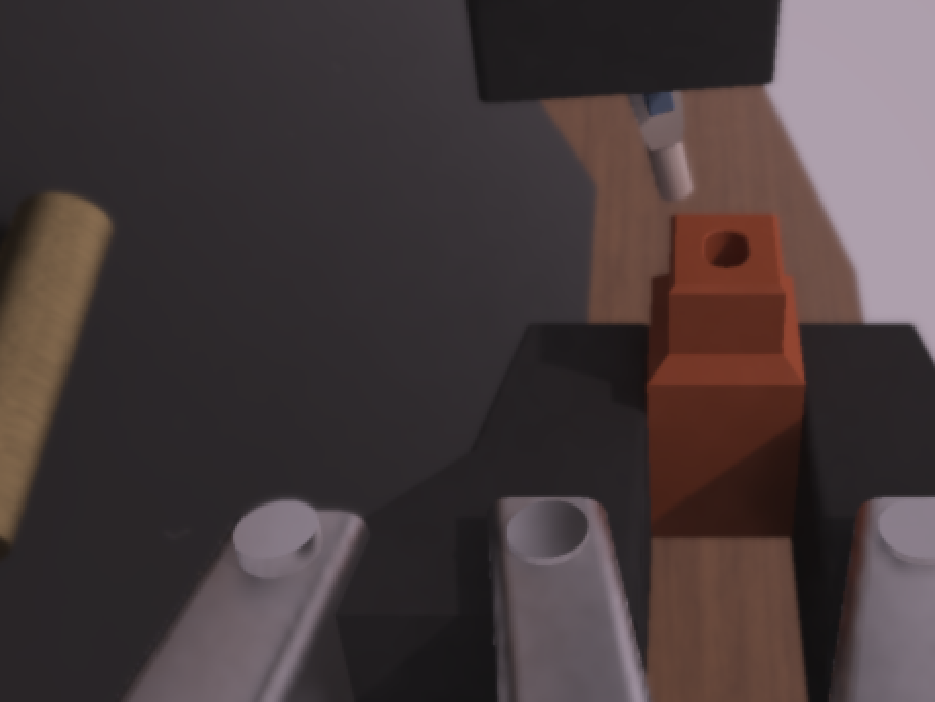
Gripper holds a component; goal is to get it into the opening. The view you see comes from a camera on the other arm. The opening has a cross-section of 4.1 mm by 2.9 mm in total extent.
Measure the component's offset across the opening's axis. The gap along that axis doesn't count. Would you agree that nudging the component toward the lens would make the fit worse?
No

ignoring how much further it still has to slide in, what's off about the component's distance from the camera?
it's too far

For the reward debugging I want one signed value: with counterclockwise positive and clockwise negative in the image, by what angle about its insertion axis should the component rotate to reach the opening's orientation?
-13°

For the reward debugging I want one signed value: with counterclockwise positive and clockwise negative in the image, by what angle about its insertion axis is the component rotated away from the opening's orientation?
13°

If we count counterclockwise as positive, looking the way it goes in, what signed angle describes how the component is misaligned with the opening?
13°

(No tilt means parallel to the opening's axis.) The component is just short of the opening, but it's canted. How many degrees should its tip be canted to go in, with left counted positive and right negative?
+11°

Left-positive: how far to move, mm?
-3.5 mm

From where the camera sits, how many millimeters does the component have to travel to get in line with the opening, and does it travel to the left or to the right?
3.5 mm, to the right

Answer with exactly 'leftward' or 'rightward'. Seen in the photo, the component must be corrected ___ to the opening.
rightward
